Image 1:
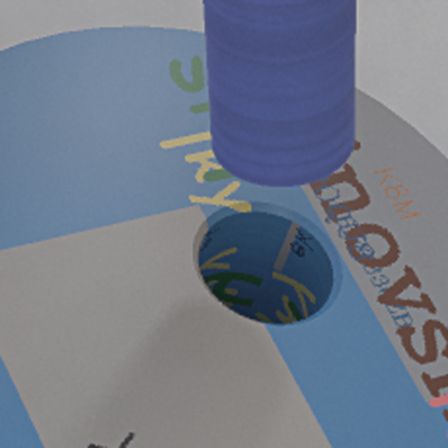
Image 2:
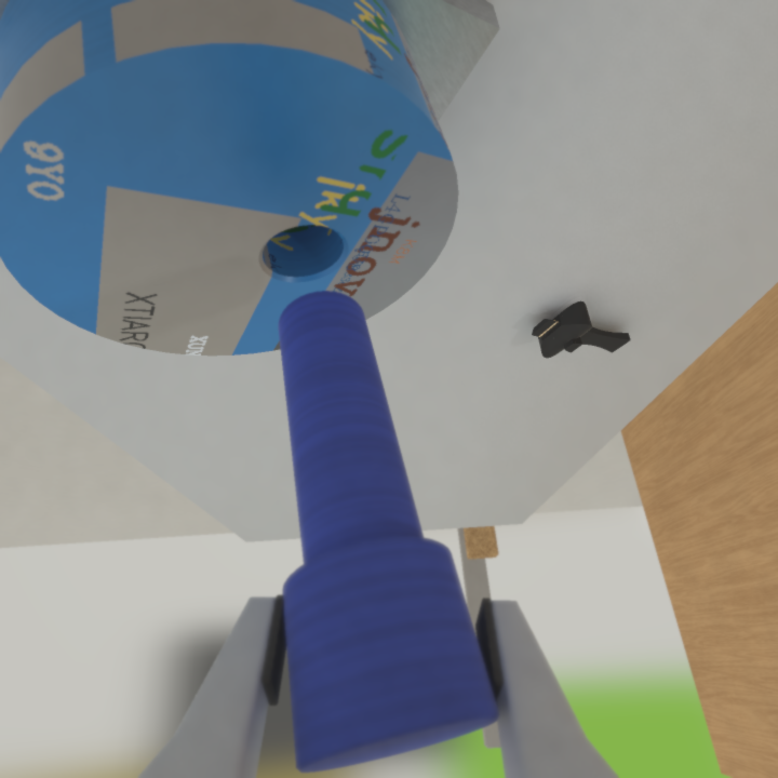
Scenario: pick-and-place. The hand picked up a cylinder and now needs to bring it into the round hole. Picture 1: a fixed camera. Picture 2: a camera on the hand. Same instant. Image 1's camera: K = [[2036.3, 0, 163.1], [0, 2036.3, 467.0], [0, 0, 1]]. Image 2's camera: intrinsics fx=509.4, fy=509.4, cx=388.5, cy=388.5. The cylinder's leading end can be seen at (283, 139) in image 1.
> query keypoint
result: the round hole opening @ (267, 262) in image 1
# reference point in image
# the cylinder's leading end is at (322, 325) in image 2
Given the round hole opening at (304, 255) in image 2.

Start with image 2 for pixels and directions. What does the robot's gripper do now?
Swing the cylinder's back end 18 deg away from the viewer, pivoting on its tip. Shift the cylinder 6.4 mm away from the viewer. Then slide it straight in.
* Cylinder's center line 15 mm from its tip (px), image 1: (281, 72)
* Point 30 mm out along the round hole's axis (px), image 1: (309, 161)
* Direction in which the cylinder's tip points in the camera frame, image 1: [0.06, 0.66, 0.75]
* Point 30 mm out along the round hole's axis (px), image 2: (323, 334)
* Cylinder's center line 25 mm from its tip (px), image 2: (334, 388)
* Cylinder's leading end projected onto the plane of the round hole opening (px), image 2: (302, 243)
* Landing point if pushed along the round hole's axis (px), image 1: (242, 242)
